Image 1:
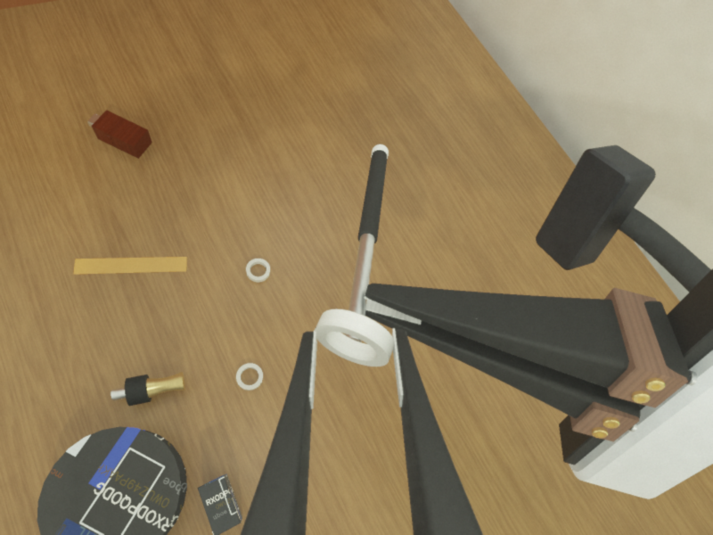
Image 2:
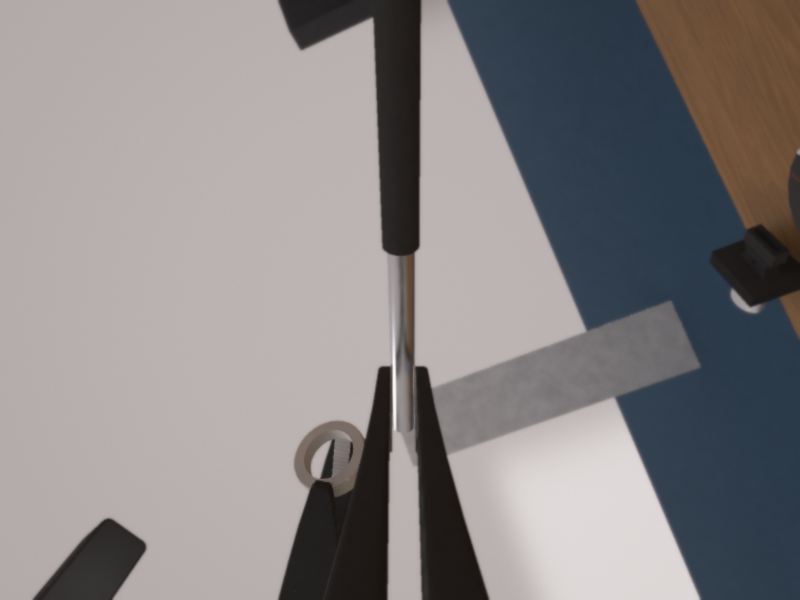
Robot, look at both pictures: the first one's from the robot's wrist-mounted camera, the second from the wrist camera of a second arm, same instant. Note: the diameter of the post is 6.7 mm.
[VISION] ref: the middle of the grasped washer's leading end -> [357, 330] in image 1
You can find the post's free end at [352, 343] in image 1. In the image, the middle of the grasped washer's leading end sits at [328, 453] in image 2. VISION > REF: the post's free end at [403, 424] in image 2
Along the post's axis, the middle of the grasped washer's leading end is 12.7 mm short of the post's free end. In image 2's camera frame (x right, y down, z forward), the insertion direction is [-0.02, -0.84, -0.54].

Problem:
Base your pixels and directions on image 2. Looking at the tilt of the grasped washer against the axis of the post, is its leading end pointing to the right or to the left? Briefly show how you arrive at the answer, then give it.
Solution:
Leading end at [328, 453]
10 mm back along its center line: [339, 467]
If it were straight, that would be at [331, 474]
The difference has a component of 8.5 px to the right
At about 3.08 px/mm, that's 8.5 / 3.08 = 2.8 mm
Its back end leans asin(2.8 / 10) = 16° that way, so its leading end points to the left
So: Left
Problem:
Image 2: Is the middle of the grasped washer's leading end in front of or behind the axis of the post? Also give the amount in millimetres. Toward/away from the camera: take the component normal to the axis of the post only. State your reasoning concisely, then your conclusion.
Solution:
Image 2: leading end at [328, 453], post at [403, 424]
Image 1: leading end at [357, 330], post at [352, 343]
Let g be the gap along the axis, d the offset away from image 2's camera, and s the offset to the right in image 2
s ≈ -23.7 mm
In image 2 it looks 8.5 mm out along the axis: 0.7 g - 0.71 d - 0.08 s = 8.5
In image 1 it looks 1.1 mm across the axis (right is positive): -0.99 d - 0.17 s = 1.1
Solving: g = 12.4 mm, d = 3.0 mm
So: Behind, 3.0 mm
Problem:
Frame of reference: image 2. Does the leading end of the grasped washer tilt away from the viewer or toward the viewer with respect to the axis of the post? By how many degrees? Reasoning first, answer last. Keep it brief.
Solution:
Leading end at [328, 453]
10 mm back along its center line: [339, 467]
If it were straight, that would be at [331, 474]
The difference has a component of 4.8 px away from the viewer
At about 2.47 px/mm, that's 4.8 / 2.47 = 1.9 mm
Its back end leans asin(1.9 / 10) = 11° that way, so its leading end points toward the viewer
So: Toward, 11°
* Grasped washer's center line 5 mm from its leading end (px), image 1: [351, 345]
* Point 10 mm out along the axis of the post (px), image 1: [348, 366]
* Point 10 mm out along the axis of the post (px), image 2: [404, 447]
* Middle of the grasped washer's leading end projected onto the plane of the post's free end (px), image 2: [324, 424]
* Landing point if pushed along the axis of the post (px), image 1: [362, 300]
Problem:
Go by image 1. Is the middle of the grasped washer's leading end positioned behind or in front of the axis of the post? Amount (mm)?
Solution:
In front, 23.8 mm
